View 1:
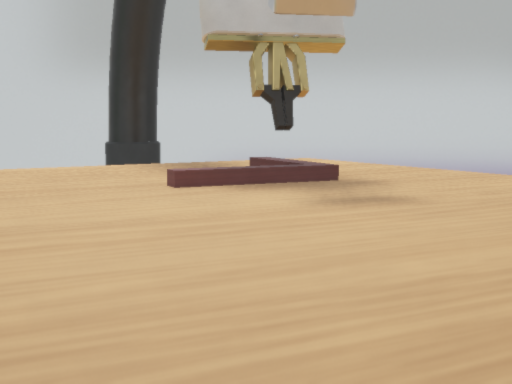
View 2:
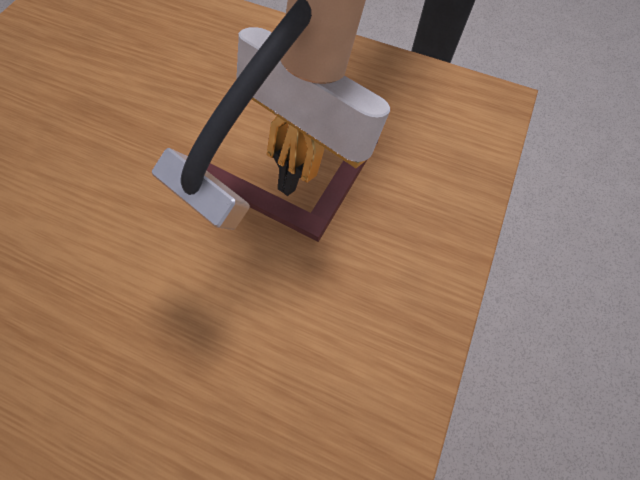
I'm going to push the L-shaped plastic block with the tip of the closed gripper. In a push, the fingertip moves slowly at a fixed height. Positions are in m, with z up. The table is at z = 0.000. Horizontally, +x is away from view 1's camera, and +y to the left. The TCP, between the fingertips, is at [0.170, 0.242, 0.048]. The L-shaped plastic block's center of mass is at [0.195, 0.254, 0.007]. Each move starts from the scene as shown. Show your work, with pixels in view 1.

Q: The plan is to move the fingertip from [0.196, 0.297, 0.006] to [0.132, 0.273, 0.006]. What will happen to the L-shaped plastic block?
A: Center of mass: [270, 171]
Path: [224, 172] to [250, 178]
Looking along the push, its line passes 0.040 m right of the center of mass.
Pushing on the right turns it counterclockwise.
Answer: It slides, and turns counterclockwise by about 15° (seen from above).

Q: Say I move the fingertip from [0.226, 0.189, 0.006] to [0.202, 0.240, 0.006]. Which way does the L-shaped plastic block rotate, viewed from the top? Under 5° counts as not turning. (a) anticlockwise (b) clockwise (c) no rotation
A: Center of mass: [270, 171]
Path: [335, 169] to [284, 171]
Looking along the push, its line passes 0.001 m right of the center of mass.
That leaves almost no lever to turn it.
Answer: c

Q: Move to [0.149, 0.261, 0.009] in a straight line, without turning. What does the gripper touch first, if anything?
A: Path of the gripper's tip: [284, 128] to [264, 173]
Height above the table: 0.048 m to 0.009 m
After 0.040 m, a finger hits the L-shaped plastic block at [259, 166].
Answer: The L-shaped plastic block
